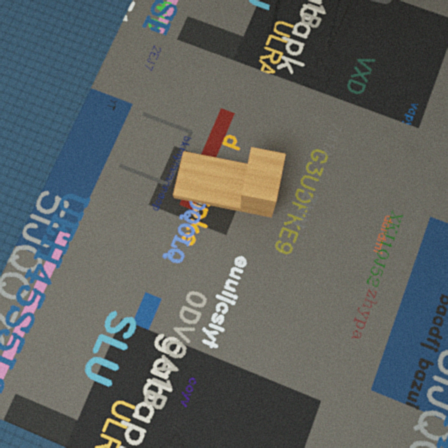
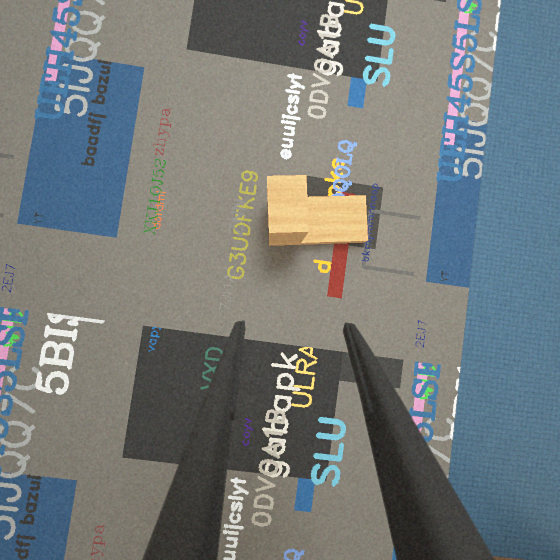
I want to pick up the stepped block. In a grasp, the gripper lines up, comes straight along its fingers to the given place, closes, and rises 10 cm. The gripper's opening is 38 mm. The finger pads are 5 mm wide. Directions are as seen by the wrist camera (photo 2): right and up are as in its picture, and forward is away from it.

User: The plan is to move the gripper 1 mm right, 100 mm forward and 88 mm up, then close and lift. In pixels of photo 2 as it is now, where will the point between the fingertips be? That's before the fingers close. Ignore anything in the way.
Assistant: (288, 187)

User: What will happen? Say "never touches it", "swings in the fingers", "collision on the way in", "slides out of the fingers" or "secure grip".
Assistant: secure grip
